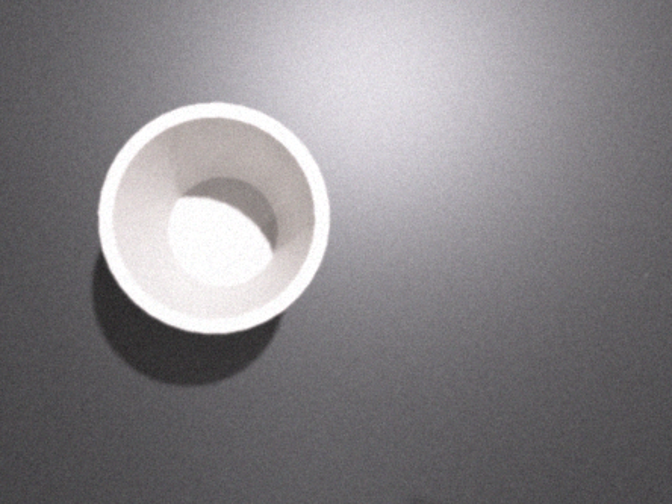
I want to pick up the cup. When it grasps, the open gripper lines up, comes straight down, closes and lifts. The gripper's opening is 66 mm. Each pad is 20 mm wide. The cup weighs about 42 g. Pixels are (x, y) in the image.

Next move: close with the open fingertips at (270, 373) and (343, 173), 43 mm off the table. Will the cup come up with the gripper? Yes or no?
No
